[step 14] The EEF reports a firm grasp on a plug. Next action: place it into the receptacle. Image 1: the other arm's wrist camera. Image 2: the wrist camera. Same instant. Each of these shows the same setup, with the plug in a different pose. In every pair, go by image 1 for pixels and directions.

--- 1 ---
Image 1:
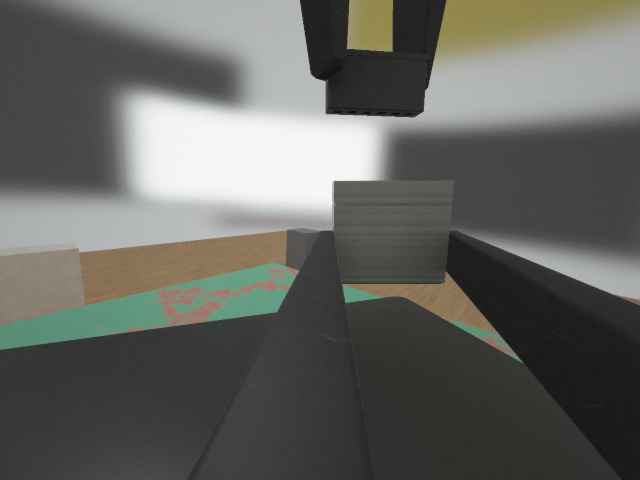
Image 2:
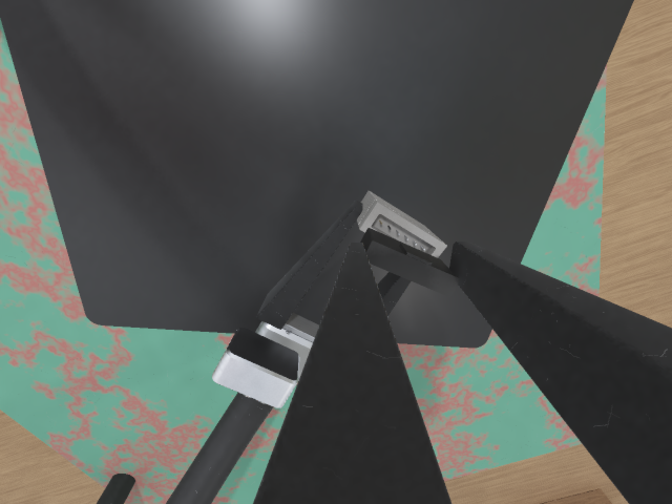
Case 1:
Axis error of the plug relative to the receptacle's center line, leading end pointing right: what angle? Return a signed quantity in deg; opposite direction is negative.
0

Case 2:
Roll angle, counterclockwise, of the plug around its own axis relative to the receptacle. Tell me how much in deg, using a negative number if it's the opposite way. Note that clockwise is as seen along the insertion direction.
7

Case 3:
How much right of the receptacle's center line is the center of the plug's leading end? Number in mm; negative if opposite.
-7.1

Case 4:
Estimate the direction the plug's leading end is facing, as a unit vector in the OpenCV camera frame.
[0.00, 0.98, 0.18]

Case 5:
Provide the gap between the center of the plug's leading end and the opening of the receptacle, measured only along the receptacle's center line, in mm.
27.0 mm

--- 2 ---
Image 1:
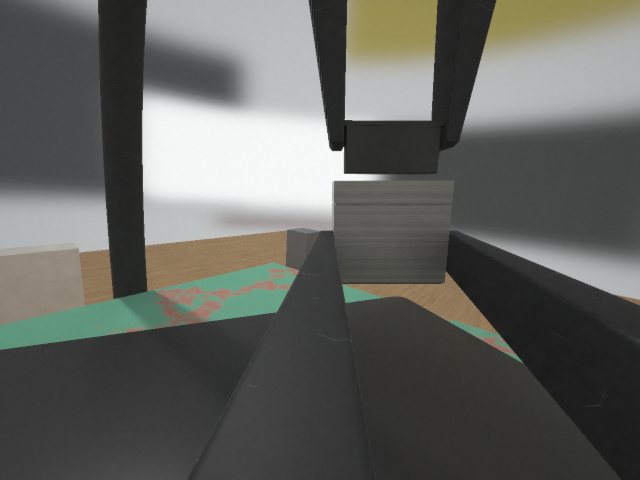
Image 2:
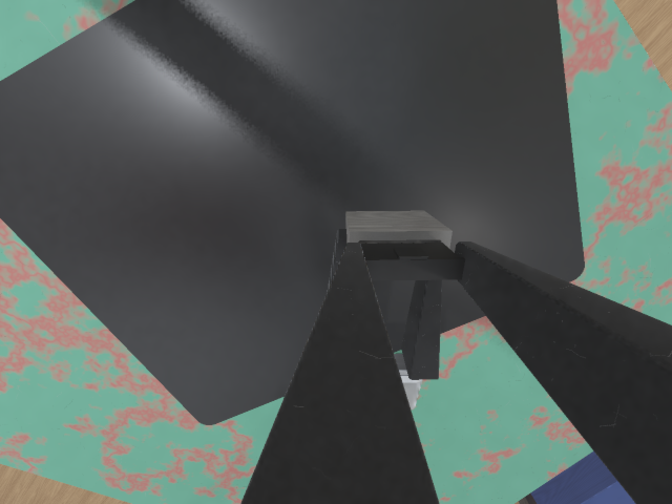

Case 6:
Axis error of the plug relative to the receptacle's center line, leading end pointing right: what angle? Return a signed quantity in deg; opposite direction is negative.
0

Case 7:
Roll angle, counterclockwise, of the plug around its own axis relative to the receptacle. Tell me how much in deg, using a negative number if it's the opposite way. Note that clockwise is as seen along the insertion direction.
0

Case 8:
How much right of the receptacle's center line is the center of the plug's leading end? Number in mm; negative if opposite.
0.0

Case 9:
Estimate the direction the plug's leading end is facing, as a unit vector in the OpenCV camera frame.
[-0.01, 0.98, 0.19]

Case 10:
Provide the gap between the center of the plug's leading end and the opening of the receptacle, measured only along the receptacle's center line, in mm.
3.1 mm
